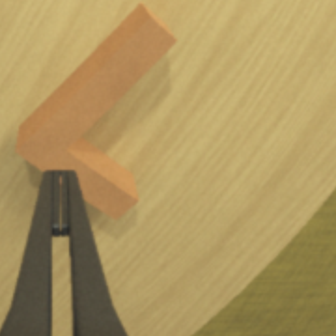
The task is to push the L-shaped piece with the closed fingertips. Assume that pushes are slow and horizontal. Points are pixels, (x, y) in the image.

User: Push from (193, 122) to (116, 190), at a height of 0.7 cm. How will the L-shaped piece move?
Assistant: It slides, and turns clockwise by about 15° (seen from above).
